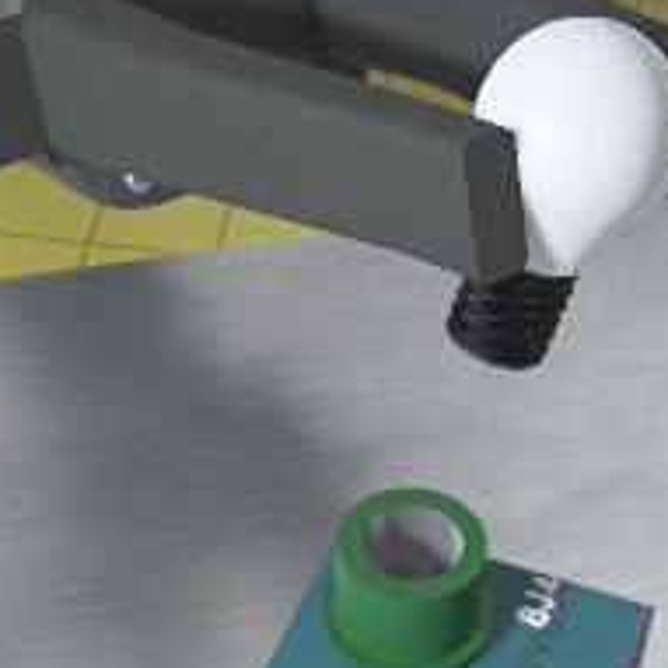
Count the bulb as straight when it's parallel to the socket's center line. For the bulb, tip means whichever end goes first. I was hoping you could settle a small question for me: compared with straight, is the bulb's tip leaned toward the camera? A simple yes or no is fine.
Yes

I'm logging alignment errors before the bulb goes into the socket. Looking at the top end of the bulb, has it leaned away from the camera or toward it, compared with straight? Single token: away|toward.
away

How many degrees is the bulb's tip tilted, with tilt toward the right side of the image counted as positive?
-14°

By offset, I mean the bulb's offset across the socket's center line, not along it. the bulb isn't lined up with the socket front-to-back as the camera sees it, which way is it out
forward, toward the camera

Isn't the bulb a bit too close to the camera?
Yes

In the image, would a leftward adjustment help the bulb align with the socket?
Yes

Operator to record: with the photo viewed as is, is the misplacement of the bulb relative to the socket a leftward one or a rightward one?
Rightward
